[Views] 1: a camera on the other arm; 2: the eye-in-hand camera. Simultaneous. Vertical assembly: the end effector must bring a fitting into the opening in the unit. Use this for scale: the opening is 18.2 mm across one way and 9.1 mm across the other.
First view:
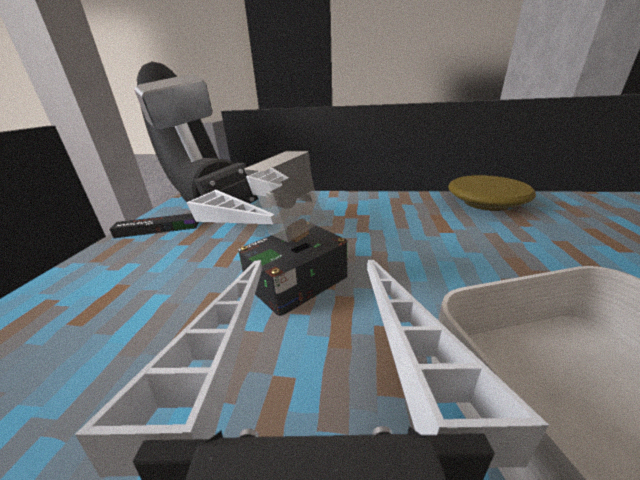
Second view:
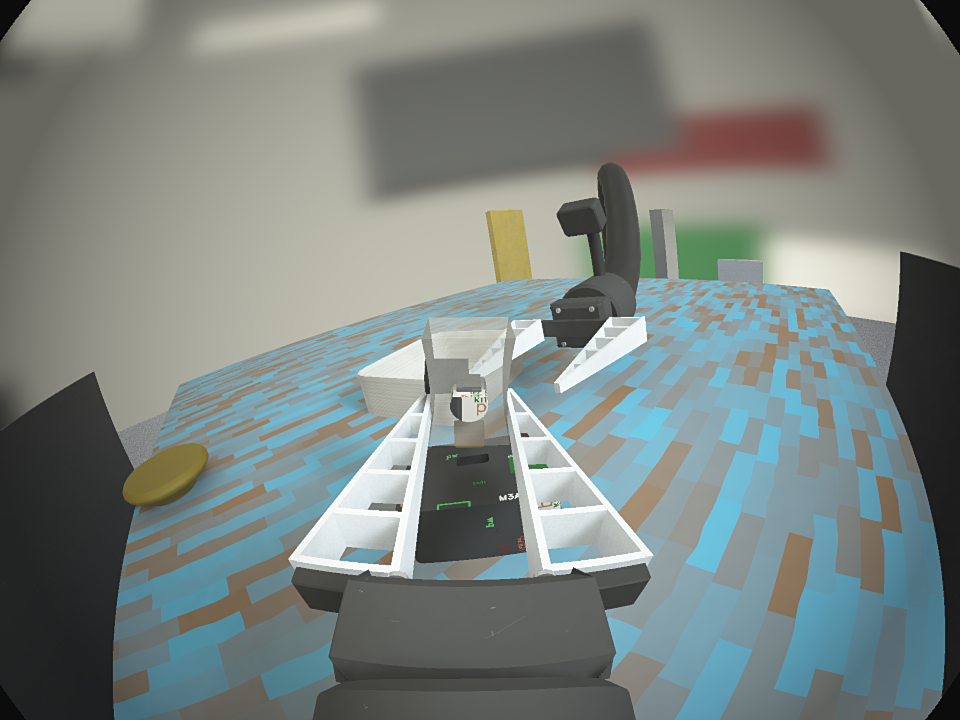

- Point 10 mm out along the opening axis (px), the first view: (300, 237)
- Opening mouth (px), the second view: (472, 459)
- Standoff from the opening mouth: 10.7 mm
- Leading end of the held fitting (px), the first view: (300, 237)
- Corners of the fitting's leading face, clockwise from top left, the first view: (291, 240), (304, 232), (309, 233), (295, 242)
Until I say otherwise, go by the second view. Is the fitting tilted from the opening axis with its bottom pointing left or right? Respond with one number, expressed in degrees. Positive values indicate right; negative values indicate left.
-8.4
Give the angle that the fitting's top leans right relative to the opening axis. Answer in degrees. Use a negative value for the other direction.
8.4
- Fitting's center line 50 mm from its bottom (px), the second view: (468, 361)
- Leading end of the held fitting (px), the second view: (469, 443)
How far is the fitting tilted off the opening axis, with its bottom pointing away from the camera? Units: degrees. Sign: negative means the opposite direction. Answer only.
7.7
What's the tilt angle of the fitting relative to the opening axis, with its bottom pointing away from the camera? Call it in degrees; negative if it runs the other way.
7.7
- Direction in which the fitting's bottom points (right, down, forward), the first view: [0.24, 0.84, 0.48]
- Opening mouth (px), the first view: (301, 247)
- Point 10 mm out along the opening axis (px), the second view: (469, 445)
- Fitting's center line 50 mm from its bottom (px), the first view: (282, 182)
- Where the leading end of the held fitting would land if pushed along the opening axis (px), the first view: (301, 247)
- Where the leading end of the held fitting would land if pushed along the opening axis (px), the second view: (472, 459)
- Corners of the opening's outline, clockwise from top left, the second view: (457, 457), (488, 453), (489, 461), (456, 466)
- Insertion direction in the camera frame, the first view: [0.04, 0.88, 0.48]
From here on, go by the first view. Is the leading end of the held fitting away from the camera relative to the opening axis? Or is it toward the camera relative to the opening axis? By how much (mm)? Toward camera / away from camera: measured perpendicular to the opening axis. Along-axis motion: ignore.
0.0 mm
